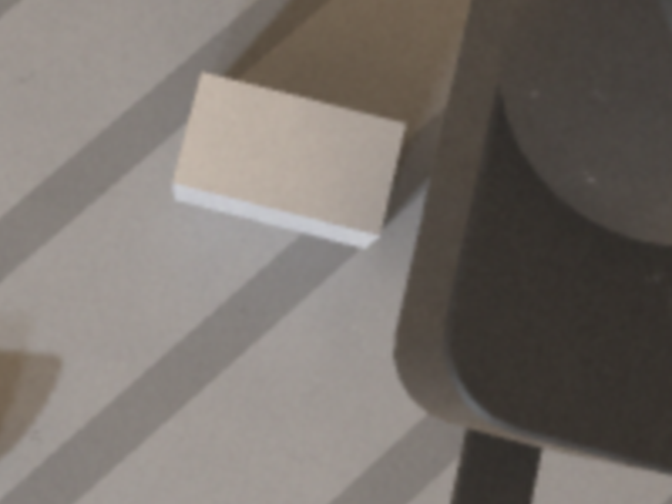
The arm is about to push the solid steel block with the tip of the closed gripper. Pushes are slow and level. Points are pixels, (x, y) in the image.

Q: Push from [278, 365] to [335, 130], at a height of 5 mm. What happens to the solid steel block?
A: It slides, and turns counterclockwise by about 55° (seen from above).
